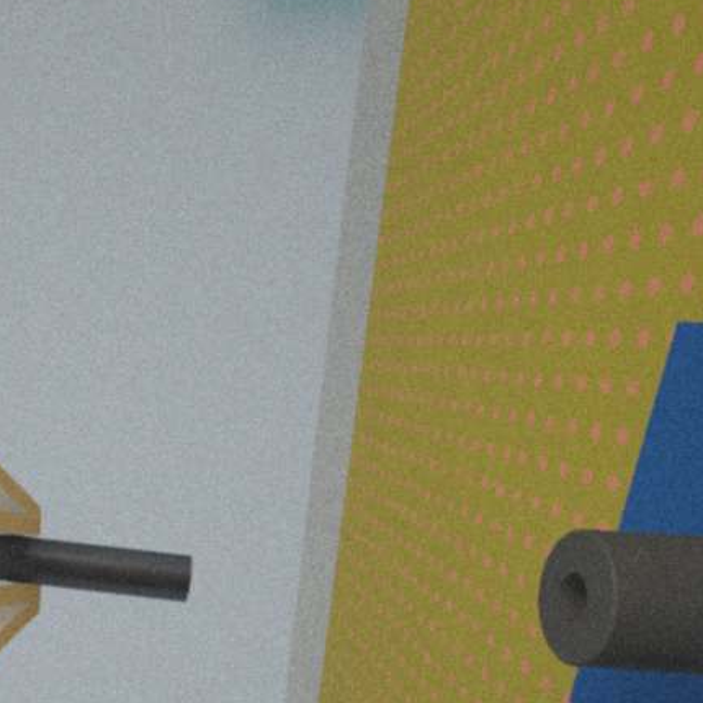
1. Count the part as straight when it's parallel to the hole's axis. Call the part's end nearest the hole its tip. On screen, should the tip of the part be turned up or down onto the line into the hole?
up
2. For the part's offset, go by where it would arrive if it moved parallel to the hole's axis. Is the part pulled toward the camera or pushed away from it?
pulled
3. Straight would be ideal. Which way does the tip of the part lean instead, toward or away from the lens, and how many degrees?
Away from the lens, 2°
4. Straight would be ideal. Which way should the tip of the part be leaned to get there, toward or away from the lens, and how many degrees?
Toward the lens, 2°
